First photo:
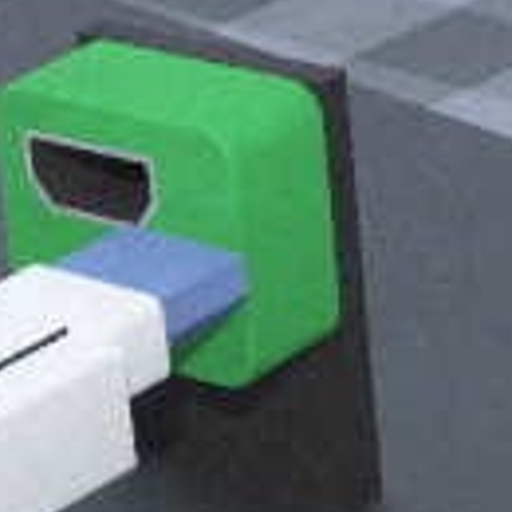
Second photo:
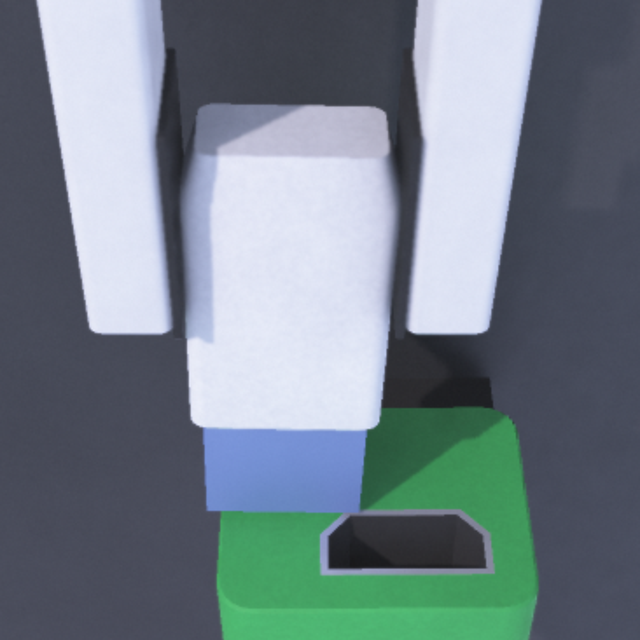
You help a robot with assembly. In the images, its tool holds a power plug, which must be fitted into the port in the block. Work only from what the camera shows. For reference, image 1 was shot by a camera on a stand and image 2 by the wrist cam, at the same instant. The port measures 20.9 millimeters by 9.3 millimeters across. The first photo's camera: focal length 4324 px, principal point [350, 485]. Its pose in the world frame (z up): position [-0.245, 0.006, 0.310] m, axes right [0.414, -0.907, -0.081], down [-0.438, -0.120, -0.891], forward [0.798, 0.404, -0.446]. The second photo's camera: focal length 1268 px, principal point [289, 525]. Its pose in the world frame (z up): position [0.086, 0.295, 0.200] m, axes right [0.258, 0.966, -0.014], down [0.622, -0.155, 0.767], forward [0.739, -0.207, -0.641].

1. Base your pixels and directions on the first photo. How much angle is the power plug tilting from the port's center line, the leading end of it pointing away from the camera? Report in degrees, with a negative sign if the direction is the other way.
-3

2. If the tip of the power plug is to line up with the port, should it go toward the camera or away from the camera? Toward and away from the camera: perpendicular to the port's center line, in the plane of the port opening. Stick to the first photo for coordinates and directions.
away

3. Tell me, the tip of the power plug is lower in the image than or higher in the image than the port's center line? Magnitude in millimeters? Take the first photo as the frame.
lower, 16.5 mm

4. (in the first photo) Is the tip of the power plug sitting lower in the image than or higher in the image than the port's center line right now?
lower
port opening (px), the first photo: [91, 182]
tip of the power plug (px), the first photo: [190, 270]
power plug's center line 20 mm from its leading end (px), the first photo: [85, 328]
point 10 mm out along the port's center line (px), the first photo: [41, 209]
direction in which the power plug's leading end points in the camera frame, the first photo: [0.65, -0.40, 0.65]
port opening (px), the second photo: [405, 541]
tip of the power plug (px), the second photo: [283, 488]
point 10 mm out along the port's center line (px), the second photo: [408, 492]
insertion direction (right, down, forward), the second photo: [0.03, 0.64, 0.77]
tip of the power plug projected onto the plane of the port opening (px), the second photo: [283, 491]
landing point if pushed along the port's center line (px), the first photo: [193, 268]

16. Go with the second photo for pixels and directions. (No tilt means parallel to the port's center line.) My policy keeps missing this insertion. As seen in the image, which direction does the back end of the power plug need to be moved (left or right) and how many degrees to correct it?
Left, 3 degrees

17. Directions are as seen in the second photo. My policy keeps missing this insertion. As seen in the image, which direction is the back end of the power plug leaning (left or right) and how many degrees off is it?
Right, 3 degrees
